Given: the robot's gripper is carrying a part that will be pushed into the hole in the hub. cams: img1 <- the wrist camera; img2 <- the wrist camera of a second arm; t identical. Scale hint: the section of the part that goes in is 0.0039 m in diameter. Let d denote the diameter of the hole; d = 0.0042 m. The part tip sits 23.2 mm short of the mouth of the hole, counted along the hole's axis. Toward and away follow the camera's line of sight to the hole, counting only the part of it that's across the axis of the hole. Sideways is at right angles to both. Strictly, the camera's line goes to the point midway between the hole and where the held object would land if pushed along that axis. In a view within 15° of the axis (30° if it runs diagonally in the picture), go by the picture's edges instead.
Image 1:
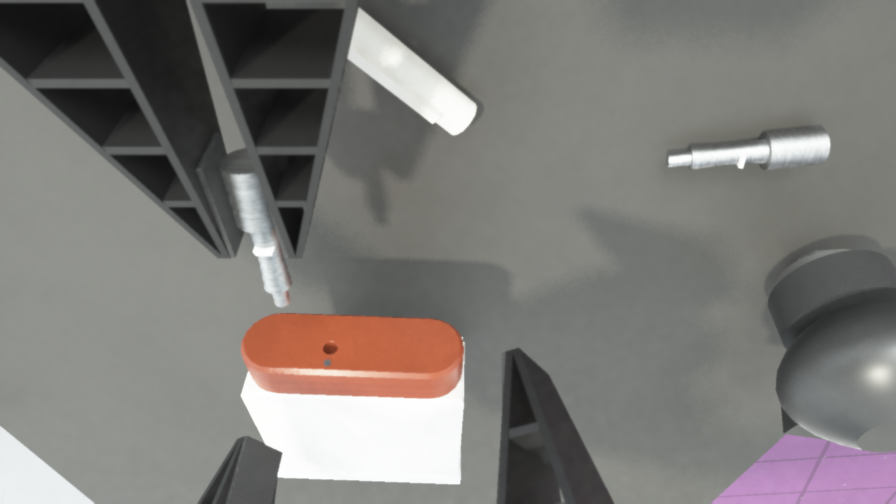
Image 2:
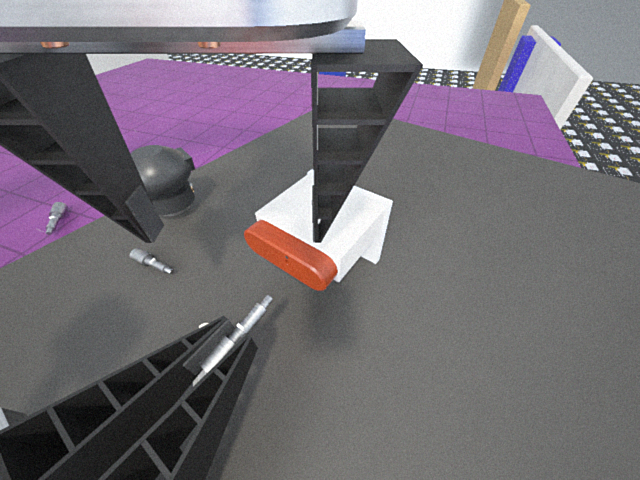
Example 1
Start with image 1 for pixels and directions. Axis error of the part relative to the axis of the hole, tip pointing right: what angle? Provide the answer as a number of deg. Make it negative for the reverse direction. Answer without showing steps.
-2
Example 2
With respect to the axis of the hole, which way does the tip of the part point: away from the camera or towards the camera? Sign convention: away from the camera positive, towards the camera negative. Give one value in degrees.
-8
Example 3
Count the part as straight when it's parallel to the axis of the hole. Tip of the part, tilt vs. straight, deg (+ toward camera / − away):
8°
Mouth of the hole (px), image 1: (330, 347)
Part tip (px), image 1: (282, 302)
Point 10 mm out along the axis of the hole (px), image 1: (325, 327)
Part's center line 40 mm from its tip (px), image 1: (247, 165)
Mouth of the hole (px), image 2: (287, 262)
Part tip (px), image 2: (270, 297)
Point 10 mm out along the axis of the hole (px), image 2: (275, 274)
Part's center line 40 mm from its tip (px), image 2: (210, 369)
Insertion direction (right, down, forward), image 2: [0.60, -0.59, 0.55]
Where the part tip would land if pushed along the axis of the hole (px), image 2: (299, 268)
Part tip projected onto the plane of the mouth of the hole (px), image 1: (298, 351)
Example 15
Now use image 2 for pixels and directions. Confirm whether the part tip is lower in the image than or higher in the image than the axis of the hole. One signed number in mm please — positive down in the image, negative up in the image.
6.6
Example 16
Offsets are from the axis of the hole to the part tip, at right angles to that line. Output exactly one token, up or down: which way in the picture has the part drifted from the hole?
down
